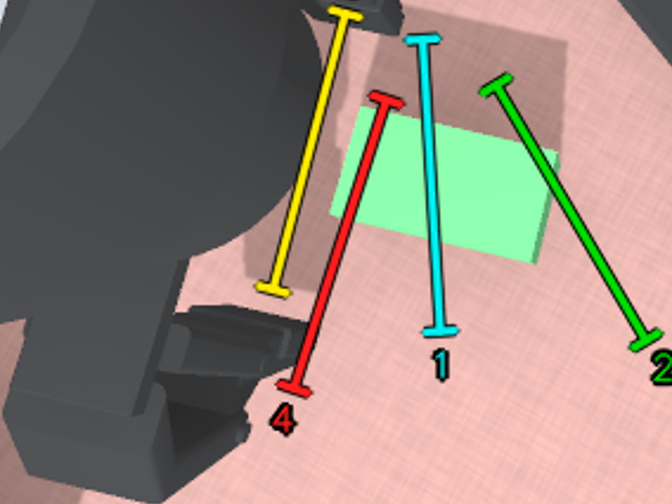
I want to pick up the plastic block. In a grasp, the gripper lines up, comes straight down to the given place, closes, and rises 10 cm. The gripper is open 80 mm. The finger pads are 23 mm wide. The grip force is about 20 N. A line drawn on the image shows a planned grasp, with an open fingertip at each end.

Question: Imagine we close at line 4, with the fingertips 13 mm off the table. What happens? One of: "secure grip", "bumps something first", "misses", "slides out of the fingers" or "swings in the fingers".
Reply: secure grip
